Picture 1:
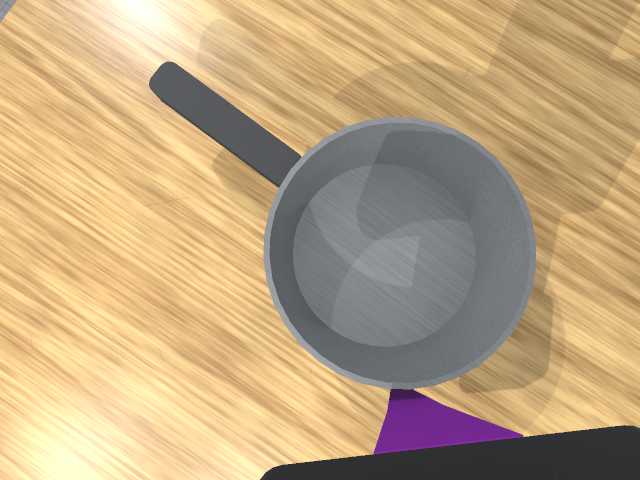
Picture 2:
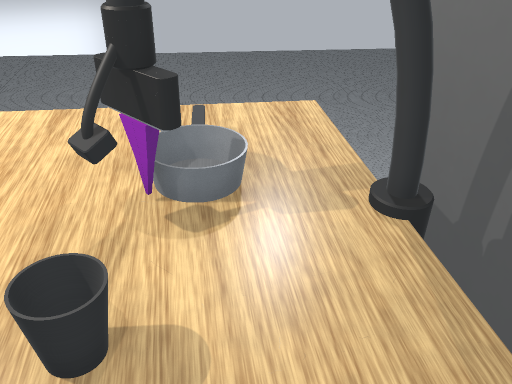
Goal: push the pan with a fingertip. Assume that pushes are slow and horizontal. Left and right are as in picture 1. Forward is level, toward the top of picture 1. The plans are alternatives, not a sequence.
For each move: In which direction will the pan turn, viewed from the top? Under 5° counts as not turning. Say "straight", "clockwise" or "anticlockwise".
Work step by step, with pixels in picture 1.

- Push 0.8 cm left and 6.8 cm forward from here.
Center of mass: (381, 247)
Path: (395, 387) to (383, 285)
The line of the push goes through the center of mass.
That leaves almost no lever to turn it.
Answer: straight

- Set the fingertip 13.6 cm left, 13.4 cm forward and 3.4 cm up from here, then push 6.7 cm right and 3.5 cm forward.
Center of mass: (381, 247)
Path: (181, 178) to (290, 123)
Looking along the push, its line passes 9.4 cm left of the center of mass.
Pushing on the left turns it clockwise.
Answer: clockwise
